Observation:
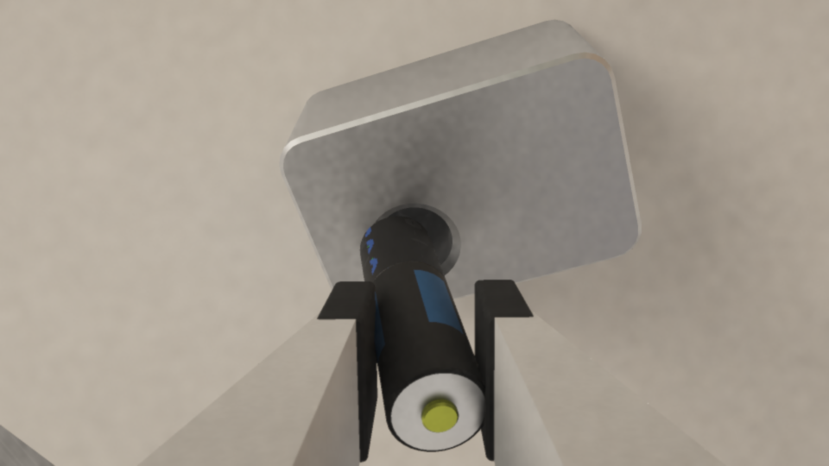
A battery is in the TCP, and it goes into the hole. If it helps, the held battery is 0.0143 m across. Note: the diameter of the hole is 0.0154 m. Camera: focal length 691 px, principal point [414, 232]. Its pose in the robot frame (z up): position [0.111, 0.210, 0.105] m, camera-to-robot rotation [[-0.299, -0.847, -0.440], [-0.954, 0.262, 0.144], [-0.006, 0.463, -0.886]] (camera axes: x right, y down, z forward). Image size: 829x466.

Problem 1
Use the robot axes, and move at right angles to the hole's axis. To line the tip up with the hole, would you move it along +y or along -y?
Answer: -y

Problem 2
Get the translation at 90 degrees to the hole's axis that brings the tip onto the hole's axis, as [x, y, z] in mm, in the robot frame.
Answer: [-1.1, -3.5, 0.0]

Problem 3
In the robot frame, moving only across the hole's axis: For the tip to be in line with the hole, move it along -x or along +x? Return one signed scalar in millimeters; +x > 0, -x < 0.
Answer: -1.1

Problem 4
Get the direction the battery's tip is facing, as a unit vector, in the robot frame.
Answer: [0.01, 0.15, -0.99]

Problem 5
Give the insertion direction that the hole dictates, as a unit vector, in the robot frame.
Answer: [0.00, 0.00, -1.00]

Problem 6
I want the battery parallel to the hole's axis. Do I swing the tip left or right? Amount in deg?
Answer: Right, 8°

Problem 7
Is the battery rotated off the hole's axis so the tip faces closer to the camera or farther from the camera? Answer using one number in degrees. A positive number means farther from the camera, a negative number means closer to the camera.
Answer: 3
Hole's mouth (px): [414, 245]
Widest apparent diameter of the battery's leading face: 72 px
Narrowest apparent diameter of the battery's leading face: 63 px
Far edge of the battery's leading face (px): [394, 279]
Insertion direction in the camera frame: [0.01, -0.46, 0.89]
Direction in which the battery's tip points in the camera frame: [-0.14, -0.42, 0.90]
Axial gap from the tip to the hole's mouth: 1.1 mm
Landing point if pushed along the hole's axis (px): [395, 245]
